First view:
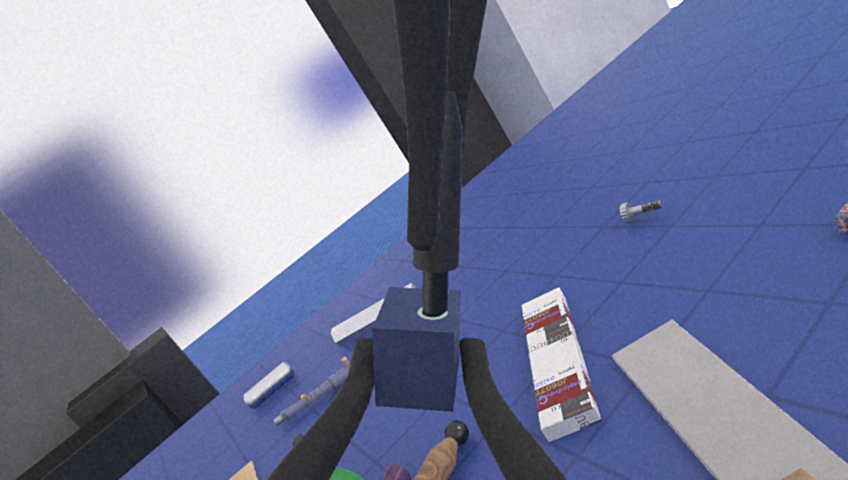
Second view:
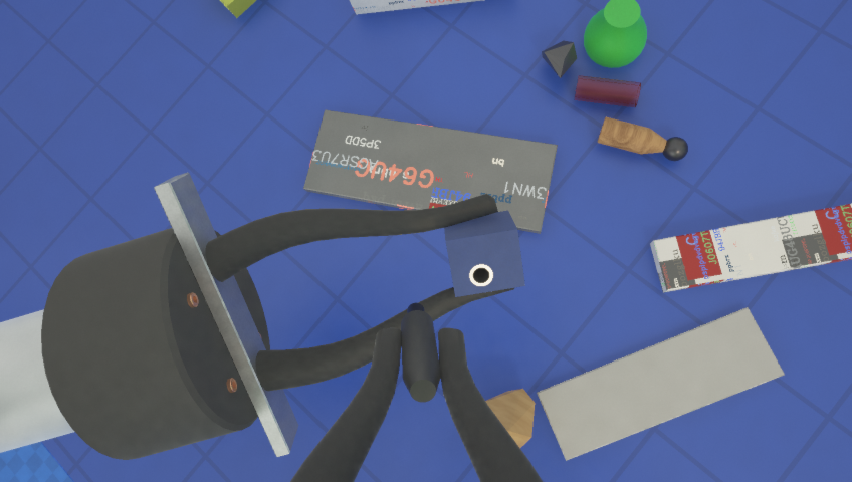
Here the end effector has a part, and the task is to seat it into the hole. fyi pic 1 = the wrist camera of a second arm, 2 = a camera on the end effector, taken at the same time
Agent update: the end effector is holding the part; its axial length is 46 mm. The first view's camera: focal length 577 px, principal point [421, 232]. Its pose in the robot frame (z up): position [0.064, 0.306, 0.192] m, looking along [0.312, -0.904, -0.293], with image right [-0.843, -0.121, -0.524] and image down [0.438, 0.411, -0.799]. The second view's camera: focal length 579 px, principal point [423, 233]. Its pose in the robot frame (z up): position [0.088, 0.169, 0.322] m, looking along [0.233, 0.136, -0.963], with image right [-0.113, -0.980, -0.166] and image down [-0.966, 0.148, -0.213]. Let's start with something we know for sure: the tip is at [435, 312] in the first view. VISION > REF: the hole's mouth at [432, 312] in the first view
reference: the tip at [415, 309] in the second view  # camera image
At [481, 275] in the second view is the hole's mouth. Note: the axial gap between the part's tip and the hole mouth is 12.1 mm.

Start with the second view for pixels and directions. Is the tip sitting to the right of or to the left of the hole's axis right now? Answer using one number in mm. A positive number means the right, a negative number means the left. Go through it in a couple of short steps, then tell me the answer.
Tip at [415, 309], hole at [481, 275]
Gap along the axis ≈ 12.1 mm
Pushed straight in, it lands at [416, 294]
Its miss has a component of 66.2 px to the left
Scale that way ≈ 2.98 px/mm
Offset = 66.2 / 2.98 = 22.2 mm
Answer: -22.2
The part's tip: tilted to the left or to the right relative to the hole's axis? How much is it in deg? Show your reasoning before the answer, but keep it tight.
Tip at [415, 309]
30 mm back along its center line: [420, 356]
If it were straight, that would be at [413, 357]
The difference has a component of 6.7 px to the right
At about 3.71 px/mm, that's 6.7 / 3.71 = 1.8 mm
Its tail end leans asin(1.8 / 30) = 3° that way, so its tip points to the left
Answer: Left, 3°
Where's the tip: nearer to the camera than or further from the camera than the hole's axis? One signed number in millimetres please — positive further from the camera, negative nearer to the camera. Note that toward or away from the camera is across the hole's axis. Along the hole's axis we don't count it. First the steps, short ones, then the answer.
The second view: tip at [415, 309], hole at [481, 275]
The first view: tip at [435, 312], hole at [432, 312]
Let g be the gap along the axis, d the offset away from the second view's camera, and s the offset to the right in the second view
s ≈ -22.2 mm
In the second view it looks 6.0 mm out along the axis: 0.38 g + 0.91 d + 0.14 s = 6.0
In the first view it looks 0.0 mm out along the axis: 0.88 g - 0.09 d + 0.46 s = 0.0
Solving: g = 12.1 mm, d = 5.0 mm
Answer: 5.0
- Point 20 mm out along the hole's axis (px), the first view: [432, 240]
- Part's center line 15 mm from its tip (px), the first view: [436, 246]
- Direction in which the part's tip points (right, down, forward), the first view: [-0.01, 0.96, 0.29]
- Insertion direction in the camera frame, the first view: [0.01, 0.94, 0.34]
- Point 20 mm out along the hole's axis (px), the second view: [487, 300]
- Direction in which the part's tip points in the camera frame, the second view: [-0.05, -0.30, 0.95]
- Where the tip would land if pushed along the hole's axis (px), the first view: [435, 360]
